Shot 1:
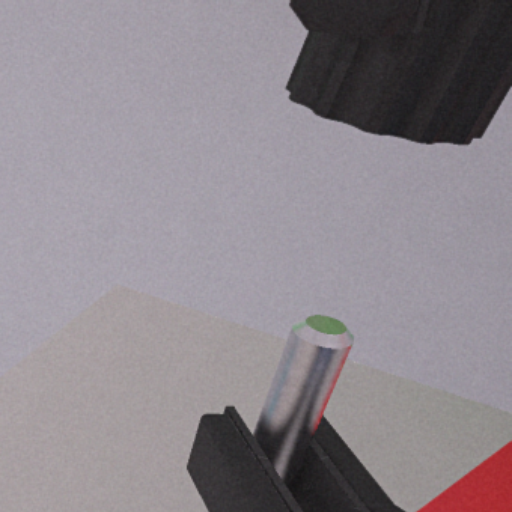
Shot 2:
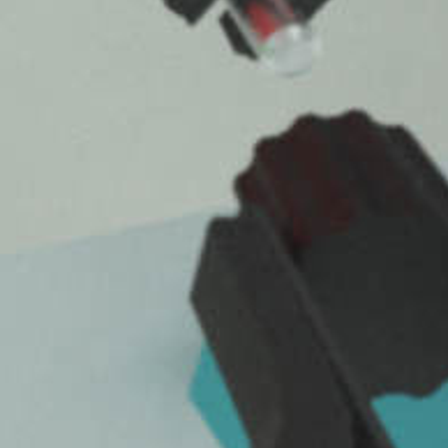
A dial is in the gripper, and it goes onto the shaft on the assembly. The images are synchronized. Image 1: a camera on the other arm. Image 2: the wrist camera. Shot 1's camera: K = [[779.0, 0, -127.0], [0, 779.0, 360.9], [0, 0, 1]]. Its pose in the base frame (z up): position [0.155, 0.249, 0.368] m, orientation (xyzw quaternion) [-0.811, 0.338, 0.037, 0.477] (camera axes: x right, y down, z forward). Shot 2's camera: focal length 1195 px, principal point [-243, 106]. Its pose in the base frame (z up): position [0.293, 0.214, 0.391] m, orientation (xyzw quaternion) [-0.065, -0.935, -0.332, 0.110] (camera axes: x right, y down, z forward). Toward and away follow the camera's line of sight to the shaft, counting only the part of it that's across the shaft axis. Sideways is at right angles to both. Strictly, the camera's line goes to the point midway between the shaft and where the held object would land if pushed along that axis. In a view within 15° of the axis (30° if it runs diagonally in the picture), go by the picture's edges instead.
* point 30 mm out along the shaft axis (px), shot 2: [401, 211]
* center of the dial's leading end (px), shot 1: [379, 111]
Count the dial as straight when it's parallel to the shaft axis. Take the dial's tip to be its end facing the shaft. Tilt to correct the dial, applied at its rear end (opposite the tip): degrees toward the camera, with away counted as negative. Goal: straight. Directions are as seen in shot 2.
-6°
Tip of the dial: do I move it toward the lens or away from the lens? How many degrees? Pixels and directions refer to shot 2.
Toward the lens, 6°
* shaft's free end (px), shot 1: [326, 324]
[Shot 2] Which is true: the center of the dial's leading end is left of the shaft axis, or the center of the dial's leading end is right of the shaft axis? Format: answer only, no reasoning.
left
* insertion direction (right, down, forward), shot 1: [0.00, 0.82, 0.58]
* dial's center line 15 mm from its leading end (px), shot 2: [380, 282]
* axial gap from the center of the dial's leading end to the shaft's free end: 21.7 mm
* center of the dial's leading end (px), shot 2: [331, 195]
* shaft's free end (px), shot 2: [294, 56]
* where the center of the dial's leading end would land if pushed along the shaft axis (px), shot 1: [307, 303]
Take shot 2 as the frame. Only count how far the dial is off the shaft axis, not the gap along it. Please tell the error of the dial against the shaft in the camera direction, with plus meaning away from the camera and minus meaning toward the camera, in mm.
+1.7 mm
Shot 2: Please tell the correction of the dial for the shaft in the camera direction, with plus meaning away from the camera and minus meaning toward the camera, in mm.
-1.7 mm
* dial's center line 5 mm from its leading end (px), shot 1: [405, 57]
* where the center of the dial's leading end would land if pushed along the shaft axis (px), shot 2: [265, 87]
